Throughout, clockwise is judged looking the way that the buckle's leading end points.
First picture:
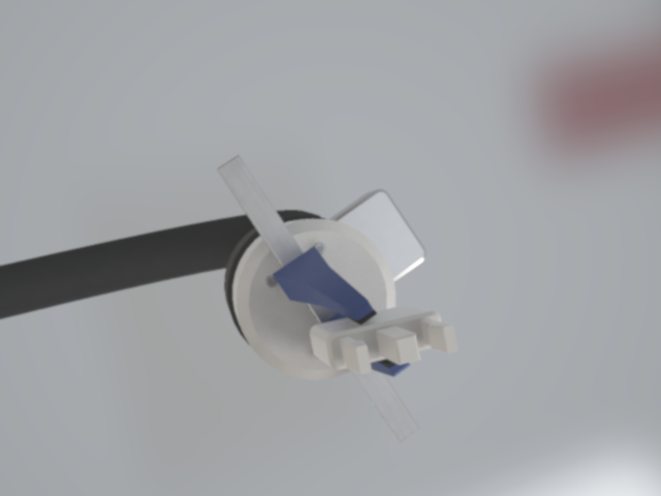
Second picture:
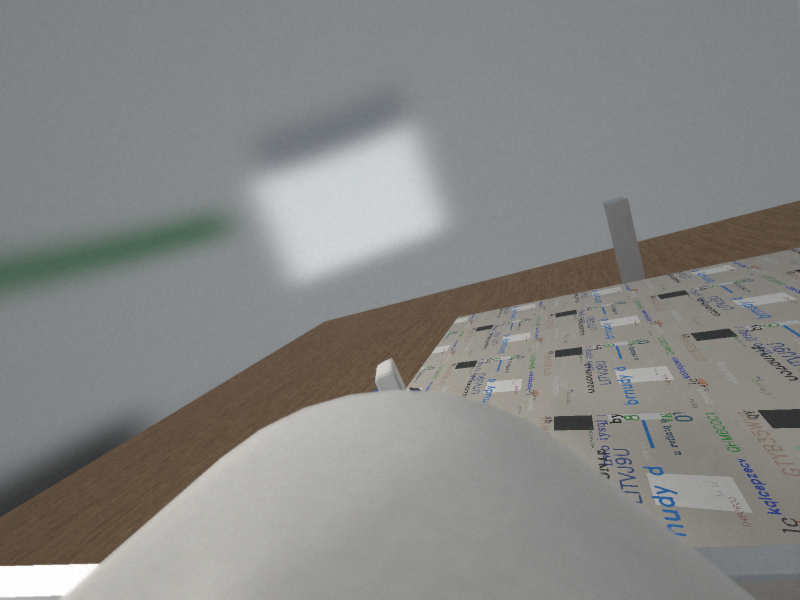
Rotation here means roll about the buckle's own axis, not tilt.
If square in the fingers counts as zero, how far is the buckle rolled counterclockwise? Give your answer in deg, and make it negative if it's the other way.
23
